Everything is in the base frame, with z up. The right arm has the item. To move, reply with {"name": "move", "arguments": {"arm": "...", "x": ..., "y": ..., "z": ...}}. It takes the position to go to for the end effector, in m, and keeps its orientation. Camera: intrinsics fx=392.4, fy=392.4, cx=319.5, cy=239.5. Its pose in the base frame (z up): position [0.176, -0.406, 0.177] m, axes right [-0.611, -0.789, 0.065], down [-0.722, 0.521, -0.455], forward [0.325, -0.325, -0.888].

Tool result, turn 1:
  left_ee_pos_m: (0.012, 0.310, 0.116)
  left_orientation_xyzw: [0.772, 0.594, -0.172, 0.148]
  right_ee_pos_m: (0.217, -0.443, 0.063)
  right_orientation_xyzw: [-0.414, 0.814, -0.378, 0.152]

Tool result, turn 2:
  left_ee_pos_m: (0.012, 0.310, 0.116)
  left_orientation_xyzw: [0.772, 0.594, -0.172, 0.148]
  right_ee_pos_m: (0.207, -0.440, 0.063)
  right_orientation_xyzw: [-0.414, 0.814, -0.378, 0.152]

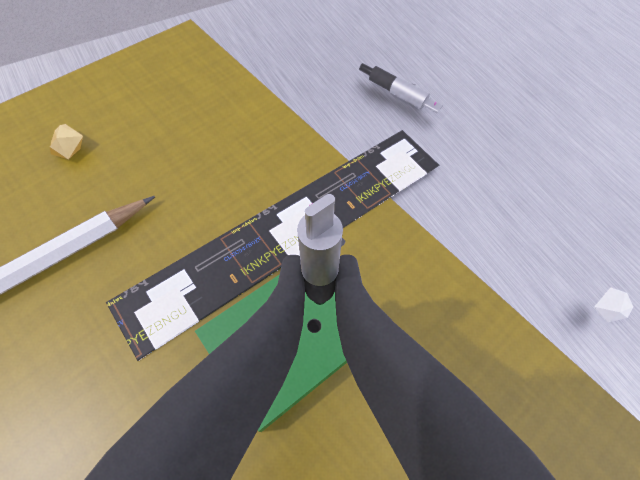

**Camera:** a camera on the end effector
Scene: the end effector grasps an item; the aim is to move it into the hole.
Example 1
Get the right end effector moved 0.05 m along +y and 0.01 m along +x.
{"name": "move", "arguments": {"arm": "right", "x": 0.217, "y": -0.390, "z": 0.063}}
